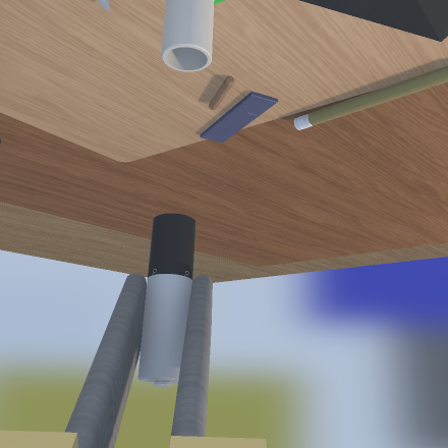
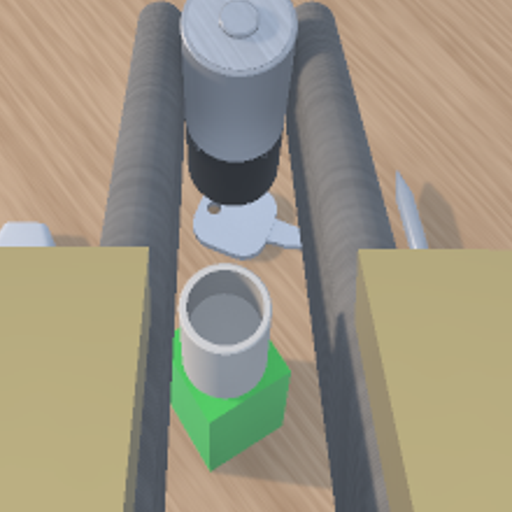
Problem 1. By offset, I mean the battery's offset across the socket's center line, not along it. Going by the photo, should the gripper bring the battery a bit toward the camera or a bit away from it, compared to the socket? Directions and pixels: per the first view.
A bit toward the camera, 1.1 mm.

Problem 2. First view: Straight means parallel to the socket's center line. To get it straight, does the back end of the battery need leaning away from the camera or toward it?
Away from the camera

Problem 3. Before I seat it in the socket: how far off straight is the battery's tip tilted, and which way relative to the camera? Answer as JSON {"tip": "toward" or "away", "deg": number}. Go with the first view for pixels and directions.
{"tip": "away", "deg": 6}

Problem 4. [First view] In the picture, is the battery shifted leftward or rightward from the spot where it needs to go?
It's shifted leftward.

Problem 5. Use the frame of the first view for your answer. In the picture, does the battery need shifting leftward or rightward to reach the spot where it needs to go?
It needs shifting rightward.
